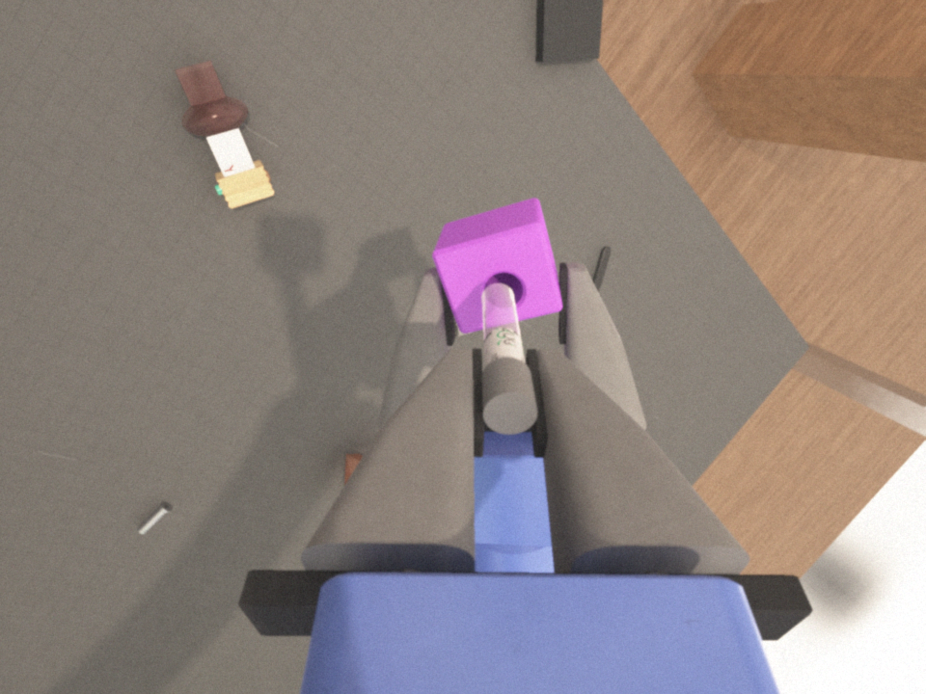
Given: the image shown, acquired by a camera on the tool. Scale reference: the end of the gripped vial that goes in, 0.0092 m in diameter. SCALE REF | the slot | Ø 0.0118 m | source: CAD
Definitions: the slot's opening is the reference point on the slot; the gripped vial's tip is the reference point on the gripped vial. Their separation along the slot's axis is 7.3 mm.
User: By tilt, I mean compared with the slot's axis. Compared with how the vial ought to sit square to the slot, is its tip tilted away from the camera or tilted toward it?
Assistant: Toward it
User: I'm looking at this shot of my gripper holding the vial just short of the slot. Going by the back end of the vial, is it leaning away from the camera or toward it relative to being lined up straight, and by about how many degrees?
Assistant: Away from the camera, 1.6°
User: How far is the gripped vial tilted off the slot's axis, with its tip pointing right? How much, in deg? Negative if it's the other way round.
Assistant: -5.1
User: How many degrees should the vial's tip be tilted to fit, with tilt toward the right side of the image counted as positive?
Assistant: 5.1°
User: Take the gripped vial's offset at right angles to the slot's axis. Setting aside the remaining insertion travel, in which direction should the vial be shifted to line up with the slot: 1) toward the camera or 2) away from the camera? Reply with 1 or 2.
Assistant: 2
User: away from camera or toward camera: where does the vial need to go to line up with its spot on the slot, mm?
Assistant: away from camera, 2.0 mm
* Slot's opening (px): x=503, y=292
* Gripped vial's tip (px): x=497, y=296
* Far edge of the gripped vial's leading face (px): x=496, y=308
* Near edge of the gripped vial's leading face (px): x=498, y=283
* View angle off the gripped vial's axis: 27.3 degrees
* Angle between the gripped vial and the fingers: 10.9 degrees
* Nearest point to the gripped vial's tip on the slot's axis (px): x=502, y=302
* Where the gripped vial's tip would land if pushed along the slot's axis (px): x=498, y=285
